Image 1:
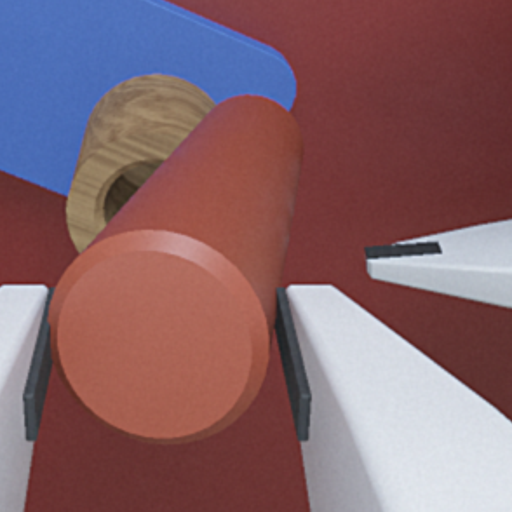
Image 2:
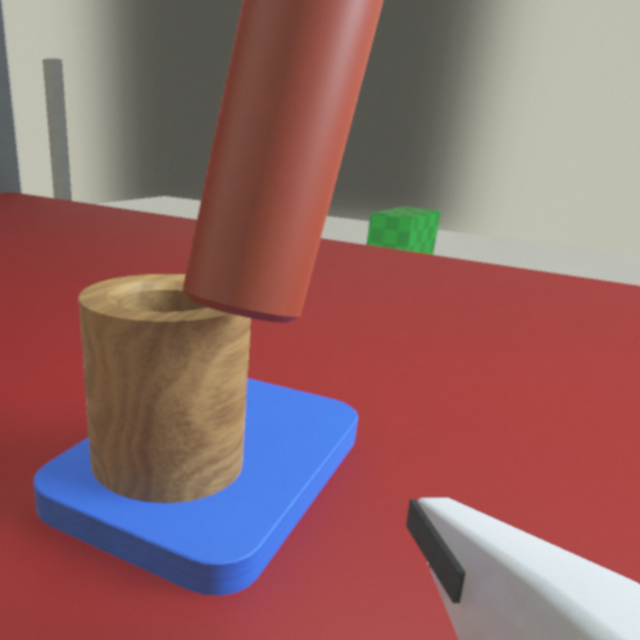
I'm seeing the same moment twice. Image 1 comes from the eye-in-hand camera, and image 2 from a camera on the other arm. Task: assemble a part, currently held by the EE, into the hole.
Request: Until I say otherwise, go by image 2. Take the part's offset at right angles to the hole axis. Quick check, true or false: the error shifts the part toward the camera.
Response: True
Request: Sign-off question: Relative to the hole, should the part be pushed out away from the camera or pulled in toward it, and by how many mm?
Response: Out away from the camera, 23.3 mm
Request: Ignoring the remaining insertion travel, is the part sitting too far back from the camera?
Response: No.
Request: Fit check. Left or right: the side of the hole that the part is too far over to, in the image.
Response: Right
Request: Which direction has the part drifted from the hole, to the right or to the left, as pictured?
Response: It has drifted to the right.
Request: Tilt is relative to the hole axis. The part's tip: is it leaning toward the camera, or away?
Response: toward
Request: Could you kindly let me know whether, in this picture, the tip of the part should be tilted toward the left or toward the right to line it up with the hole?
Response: The tip should be tilted toward the right.
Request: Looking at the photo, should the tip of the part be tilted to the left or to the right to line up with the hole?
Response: To the right.
